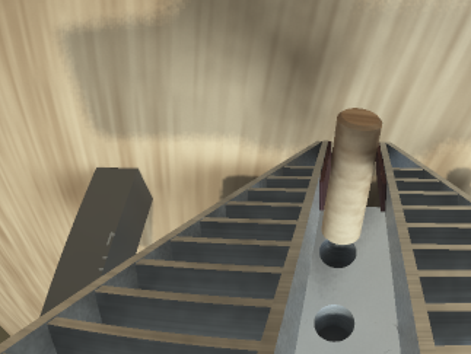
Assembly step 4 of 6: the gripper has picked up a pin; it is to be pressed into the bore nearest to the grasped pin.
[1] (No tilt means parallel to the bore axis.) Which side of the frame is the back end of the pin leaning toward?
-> Right
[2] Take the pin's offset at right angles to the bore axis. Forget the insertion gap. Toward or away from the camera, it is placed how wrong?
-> Too much toward the camera
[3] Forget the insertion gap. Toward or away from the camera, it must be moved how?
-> Away from the camera
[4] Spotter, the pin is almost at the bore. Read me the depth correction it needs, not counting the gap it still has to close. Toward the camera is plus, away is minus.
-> -8.0 mm
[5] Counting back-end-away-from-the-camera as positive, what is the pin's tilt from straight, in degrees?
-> 17 degrees
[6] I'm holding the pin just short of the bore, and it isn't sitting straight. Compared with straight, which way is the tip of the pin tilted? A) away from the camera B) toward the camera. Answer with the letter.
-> B
